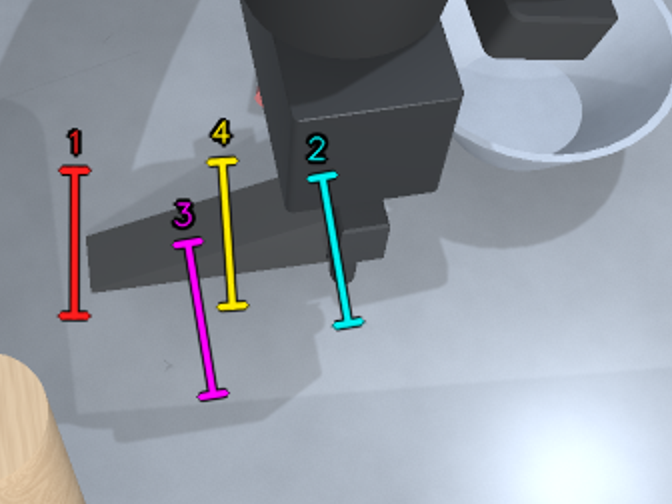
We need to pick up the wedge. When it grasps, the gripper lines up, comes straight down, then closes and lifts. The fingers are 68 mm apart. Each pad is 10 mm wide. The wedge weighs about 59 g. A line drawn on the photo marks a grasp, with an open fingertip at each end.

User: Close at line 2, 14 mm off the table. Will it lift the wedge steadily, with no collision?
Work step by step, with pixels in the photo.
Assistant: Open fingertips: (322, 176) and (348, 323)
Way in: clear.
The fingers overlap it by 27 mm from their tips.
Width at the pads: 26 mm
Once gripped, the pads press on it about 5° from head-on.
Weight: about 59 g
Center of mass: (261, 227), 29 mm horizontally from the middle of where it's gripped
The pads can hold that.
Answer: Yes.
